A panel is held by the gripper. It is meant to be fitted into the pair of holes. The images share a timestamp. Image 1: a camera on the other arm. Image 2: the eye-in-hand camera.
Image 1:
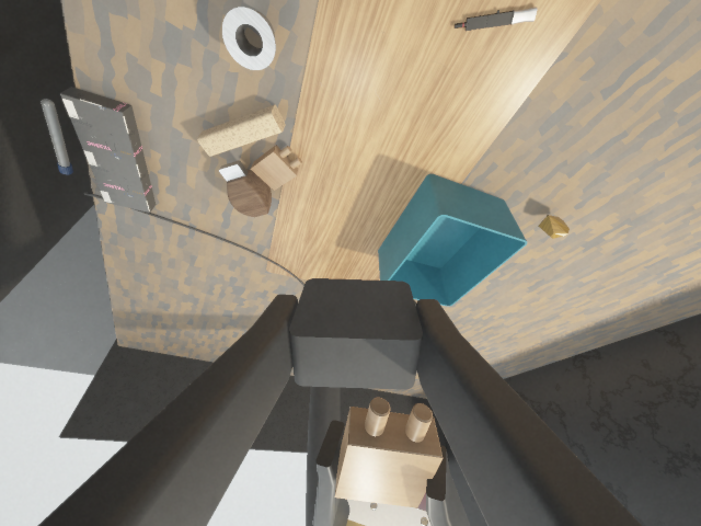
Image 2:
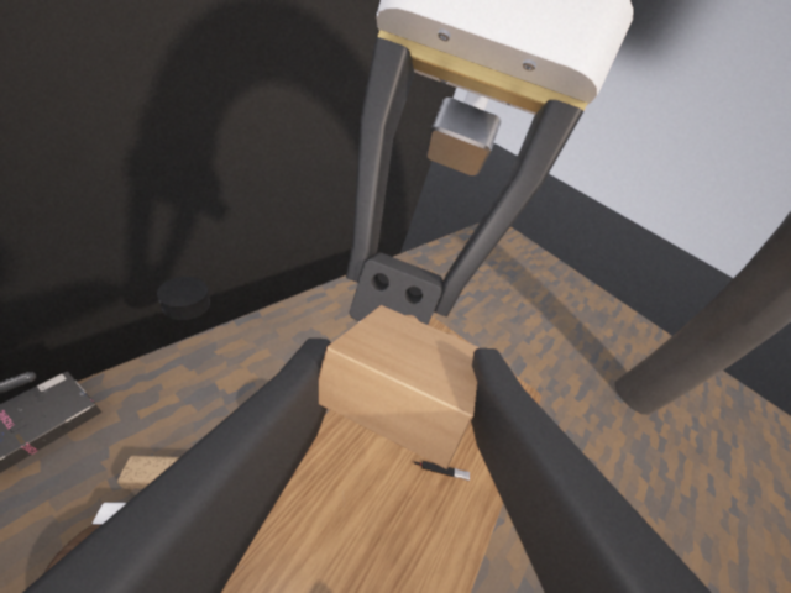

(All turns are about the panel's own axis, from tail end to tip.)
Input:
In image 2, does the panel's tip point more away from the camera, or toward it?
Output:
away
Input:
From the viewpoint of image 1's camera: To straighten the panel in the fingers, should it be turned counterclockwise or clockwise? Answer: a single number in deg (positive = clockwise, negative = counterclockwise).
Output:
16
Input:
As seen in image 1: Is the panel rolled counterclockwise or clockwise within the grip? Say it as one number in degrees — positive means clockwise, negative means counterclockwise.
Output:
-16
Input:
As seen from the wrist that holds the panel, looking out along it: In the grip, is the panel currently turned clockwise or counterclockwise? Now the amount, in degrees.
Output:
16 deg clockwise
